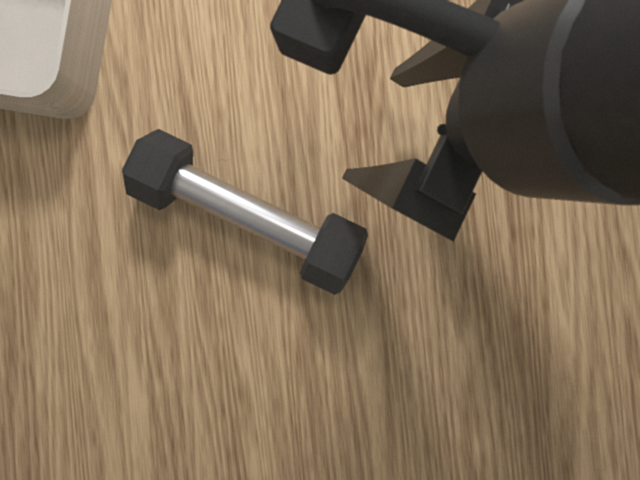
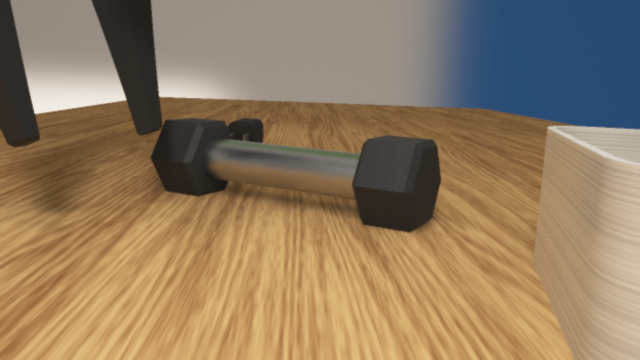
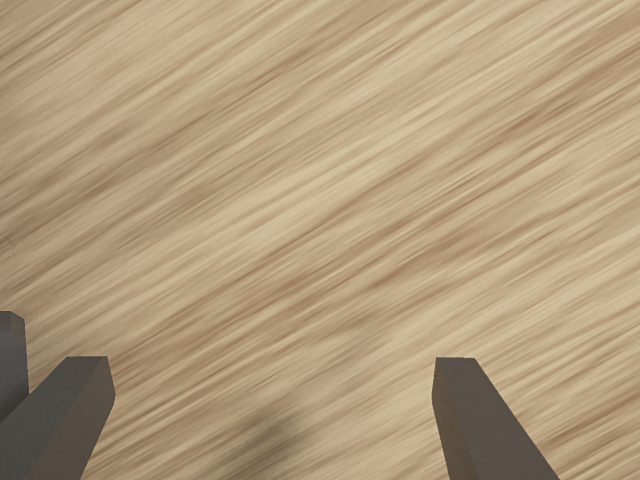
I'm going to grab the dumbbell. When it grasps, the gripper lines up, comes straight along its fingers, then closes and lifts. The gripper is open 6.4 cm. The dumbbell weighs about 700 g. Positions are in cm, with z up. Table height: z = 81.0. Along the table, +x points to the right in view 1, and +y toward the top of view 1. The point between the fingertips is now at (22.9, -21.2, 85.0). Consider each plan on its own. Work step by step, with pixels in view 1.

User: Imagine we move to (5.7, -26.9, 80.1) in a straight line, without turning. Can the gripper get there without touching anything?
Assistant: Path of the gripper's tip: (374, 128) to (132, 221)
Height above the table: 4.0 cm to -0.9 cm
After 5.1 cm, a finger hits the dumbbell at (285, 212).
Answer: No

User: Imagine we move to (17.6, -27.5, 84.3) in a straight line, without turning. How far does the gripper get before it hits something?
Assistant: Path of the gripper's tip: (374, 128) to (292, 227)
Height above the table: 4.0 cm to 3.3 cm
After 3.1 cm, a finger hits the dumbbell at (327, 225).
Answer: About 3.1 cm

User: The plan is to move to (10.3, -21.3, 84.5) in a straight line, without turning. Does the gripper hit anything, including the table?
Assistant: Path of the gripper's tip: (374, 128) to (180, 131)
Height above the table: 4.0 cm to 3.5 cm
After 11.1 cm, a finger hits the dumbbell at (173, 172).
Answer: Yes
